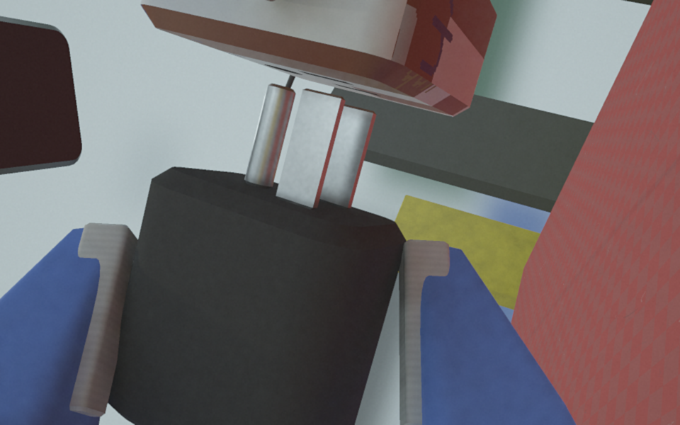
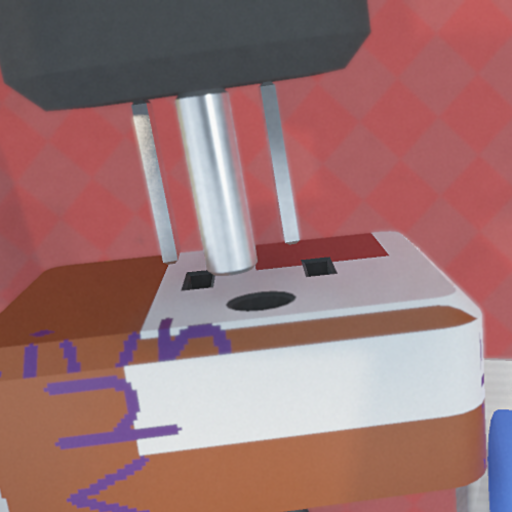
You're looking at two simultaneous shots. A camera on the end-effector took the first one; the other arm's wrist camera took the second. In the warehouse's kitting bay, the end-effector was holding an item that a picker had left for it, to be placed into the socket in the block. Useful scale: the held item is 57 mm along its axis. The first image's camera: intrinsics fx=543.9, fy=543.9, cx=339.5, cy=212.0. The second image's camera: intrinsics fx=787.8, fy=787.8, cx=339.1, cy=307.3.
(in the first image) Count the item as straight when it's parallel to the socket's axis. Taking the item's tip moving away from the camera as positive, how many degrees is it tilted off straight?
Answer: 3°
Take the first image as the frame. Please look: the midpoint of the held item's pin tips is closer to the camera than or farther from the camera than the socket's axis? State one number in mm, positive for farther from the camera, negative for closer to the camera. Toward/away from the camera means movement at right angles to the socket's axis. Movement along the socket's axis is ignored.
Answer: -3.0
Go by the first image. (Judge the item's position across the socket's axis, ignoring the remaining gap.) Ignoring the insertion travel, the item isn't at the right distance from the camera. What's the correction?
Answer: Move it farther from the camera.
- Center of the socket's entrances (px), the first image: x=314, y=77
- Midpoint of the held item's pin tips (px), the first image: x=313, y=93
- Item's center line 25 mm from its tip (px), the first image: x=275, y=245
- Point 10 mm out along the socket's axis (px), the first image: x=299, y=137
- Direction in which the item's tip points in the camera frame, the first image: [0.26, -0.96, -0.12]
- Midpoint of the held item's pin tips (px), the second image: x=232, y=258
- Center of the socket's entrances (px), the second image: x=260, y=285
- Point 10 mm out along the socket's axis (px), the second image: x=248, y=185
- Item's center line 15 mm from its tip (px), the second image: x=205, y=107
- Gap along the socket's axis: 2.6 mm
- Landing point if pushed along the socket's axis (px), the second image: x=235, y=283
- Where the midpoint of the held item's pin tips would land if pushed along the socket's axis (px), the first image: x=317, y=77
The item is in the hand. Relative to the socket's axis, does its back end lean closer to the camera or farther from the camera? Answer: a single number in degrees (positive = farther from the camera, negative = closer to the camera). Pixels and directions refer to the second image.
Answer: 1
